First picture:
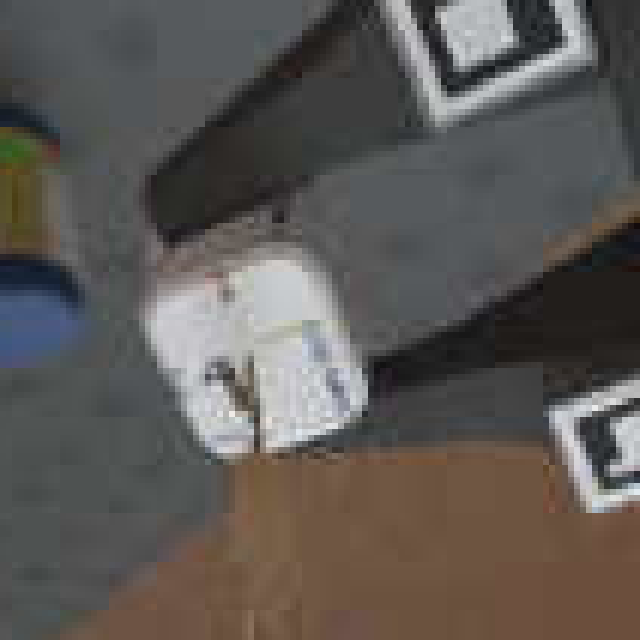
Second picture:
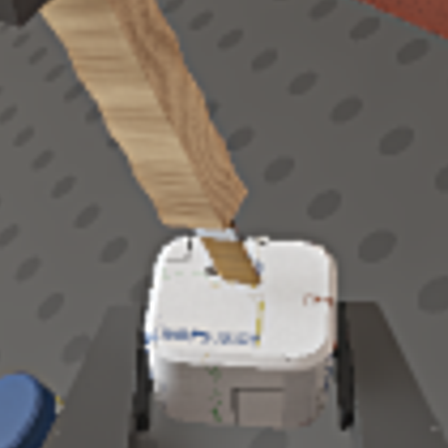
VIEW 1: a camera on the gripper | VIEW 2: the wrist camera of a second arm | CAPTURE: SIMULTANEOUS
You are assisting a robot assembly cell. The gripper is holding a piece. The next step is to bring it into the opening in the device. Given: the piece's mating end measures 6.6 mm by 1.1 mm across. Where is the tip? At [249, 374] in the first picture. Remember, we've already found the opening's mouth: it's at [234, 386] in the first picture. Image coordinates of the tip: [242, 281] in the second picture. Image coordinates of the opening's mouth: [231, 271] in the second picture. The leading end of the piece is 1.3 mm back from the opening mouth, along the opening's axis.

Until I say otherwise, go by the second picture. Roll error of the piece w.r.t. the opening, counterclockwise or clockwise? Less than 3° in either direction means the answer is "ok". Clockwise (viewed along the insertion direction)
Clockwise

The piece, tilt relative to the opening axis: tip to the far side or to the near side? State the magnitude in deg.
3° to the near side

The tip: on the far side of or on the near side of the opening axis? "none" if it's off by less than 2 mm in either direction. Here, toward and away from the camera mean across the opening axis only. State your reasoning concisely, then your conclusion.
The second picture: tip at [242, 281], opening at [231, 271]
The first picture: tip at [249, 374], opening at [234, 386]
Let g be the gap along the axis, d the offset away from the second picture's camera, and s the offset to the right in the second picture
s ≈ 1.4 mm
In the second picture it looks -1.3 mm out along the axis: 0.64 g + 0.77 d - 0.01 s = -1.3
In the first picture it looks 1.7 mm across the axis (right is positive): -0.86 d - 0.52 s = 1.7
Solving: g = 1.4 mm, d = -2.8 mm
Final answer: Near side

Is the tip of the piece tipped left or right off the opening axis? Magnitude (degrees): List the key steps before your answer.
Tip at [242, 281]
30 mm back along its center line: [154, 110]
If it were straight, that would be at [238, 106]
The difference has a component of 85.6 px left
At about 8.98 px/mm, that's 85.6 / 8.98 = 9.5 mm
Its back end leans asin(9.5 / 30) = 18° that way, so its tip points right
Final answer: 18° right
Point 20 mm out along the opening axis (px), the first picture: [230, 493]
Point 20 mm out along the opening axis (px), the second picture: [228, 164]
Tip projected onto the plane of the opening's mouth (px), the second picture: [242, 287]
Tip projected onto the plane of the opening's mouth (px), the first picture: [249, 367]
